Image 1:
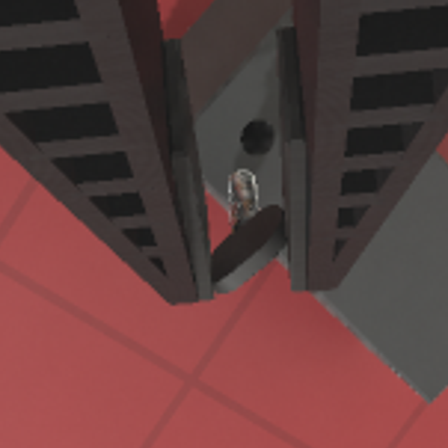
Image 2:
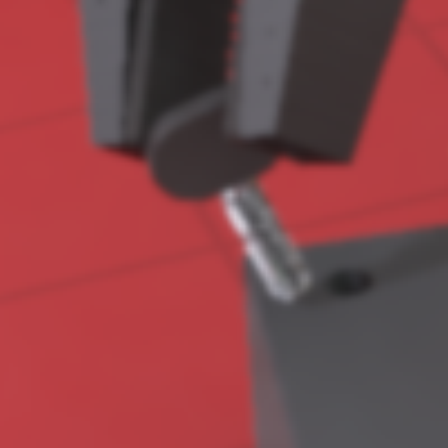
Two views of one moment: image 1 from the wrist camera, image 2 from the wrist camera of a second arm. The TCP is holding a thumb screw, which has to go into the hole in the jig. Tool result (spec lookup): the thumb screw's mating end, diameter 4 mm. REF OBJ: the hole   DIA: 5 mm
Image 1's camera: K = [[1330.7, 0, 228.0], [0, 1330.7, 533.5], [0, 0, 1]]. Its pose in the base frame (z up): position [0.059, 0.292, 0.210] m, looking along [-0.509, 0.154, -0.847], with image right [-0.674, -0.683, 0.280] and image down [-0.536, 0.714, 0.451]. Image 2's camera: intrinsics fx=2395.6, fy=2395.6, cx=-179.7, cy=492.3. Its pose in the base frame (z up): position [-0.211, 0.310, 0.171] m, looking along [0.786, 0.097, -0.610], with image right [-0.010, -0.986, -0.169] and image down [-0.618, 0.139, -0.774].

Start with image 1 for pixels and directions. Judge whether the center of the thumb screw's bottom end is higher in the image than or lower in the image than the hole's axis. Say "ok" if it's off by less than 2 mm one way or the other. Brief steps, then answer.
Leading end at (242, 182), hole at (258, 138)
Gap along the axis ≈ 1.9 mm
Pushed straight in, it lands at (238, 179)
Its miss has a component of 40.4 px toward the bottom of the picture
Scale that way ≈ 7.29 px/mm
Offset = 40.4 / 7.29 = 5.5 mm
Final answer: lower

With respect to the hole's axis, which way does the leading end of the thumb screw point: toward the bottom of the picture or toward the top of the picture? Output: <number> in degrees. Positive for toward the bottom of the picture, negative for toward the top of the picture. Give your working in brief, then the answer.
Leading end at (242, 182)
20 mm back along its center line: (247, 255)
If it were straight, that would be at (288, 218)
The difference has a component of 36.4 px toward the bottom of the picture
At about 7.79 px/mm, that's 36.4 / 7.79 = 4.7 mm
Its back end leans asin(4.7 / 20) = 14° that way, so its leading end points toward the top of the picture
Final answer: -14

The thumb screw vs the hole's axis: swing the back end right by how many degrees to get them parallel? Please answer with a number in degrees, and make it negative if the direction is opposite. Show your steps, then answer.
Leading end at (242, 182)
20 mm back along its center line: (247, 255)
If it were straight, that would be at (288, 218)
The difference has a component of 36.9 px left
At about 7.54 px/mm, that's 36.9 / 7.54 = 4.9 mm
Its back end leans asin(4.9 / 20) = 14° that way, so its leading end points right
Final answer: 14

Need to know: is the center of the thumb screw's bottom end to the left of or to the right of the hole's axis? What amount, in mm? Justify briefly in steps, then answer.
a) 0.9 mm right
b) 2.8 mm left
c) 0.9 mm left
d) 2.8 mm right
Leading end at (242, 182), hole at (258, 138)
Gap along the axis ≈ 1.9 mm
Pushed straight in, it lands at (238, 179)
Its miss has a component of 19.4 px left
Scale that way ≈ 6.88 px/mm
Offset = 19.4 / 6.88 = 2.8 mm
Final answer: b
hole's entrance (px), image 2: (348, 282)
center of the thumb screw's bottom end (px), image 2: (291, 286)
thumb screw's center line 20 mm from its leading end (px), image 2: (210, 134)
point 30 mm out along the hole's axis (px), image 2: (336, 16)
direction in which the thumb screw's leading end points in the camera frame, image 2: [0.49, 0.68, 0.54]
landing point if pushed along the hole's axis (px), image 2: (292, 302)
